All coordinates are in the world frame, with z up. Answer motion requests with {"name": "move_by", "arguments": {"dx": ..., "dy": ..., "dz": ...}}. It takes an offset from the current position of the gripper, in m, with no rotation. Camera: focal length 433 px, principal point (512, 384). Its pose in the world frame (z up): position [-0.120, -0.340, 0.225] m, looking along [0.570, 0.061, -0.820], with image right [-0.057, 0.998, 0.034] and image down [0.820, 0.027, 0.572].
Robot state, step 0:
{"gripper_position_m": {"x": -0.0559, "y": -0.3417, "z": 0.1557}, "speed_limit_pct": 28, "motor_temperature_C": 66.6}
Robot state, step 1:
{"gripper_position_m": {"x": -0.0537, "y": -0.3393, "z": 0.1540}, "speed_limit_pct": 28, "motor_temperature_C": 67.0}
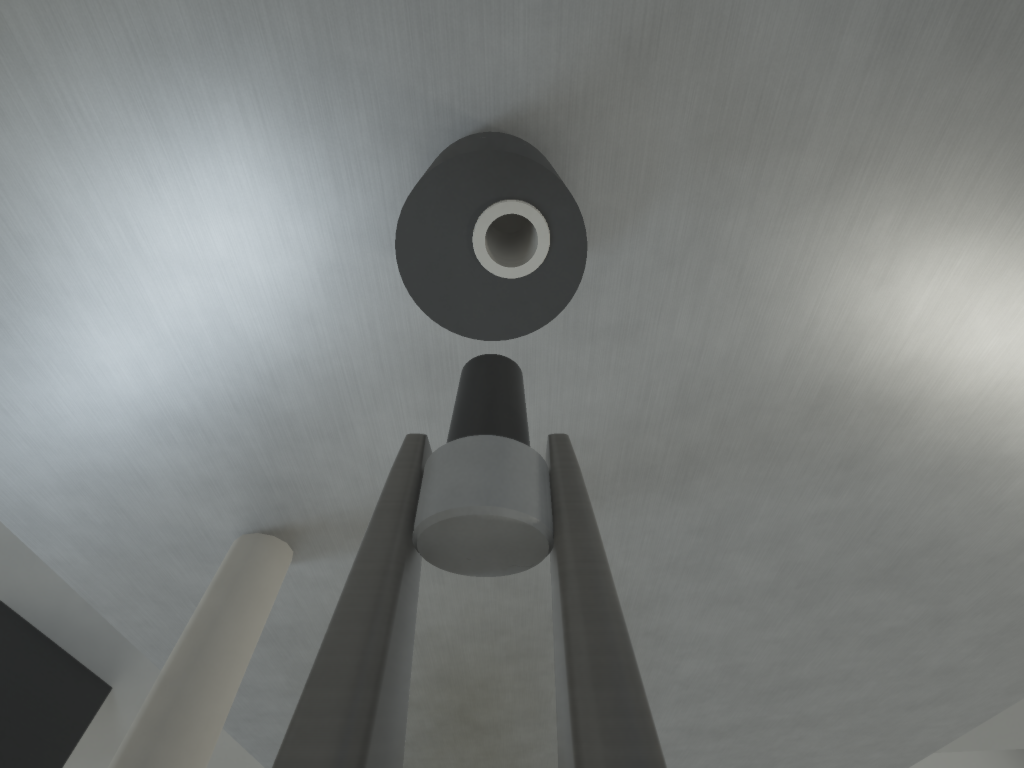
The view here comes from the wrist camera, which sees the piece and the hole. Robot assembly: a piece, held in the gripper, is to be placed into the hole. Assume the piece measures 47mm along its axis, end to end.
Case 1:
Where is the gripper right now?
{"x": -0.0537, "y": -0.3393, "z": 0.1540}

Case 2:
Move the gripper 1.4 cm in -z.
{"name": "move_by", "arguments": {"dx": 0.0000, "dy": 0.0000, "dz": -0.0140}}

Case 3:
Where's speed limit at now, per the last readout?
28%
